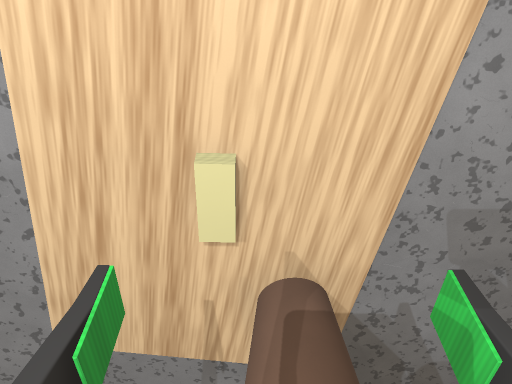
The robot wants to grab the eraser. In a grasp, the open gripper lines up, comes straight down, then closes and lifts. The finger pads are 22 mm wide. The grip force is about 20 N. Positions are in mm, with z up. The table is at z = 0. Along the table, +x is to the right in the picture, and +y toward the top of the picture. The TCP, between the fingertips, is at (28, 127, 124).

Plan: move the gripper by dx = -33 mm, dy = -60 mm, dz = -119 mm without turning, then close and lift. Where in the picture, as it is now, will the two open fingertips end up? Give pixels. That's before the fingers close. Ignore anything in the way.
(137, 214) and (297, 216)

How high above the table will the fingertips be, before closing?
5 mm

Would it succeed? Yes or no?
Yes

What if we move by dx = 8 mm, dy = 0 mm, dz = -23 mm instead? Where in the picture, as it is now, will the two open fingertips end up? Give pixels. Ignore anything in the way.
(158, 243) and (437, 247)
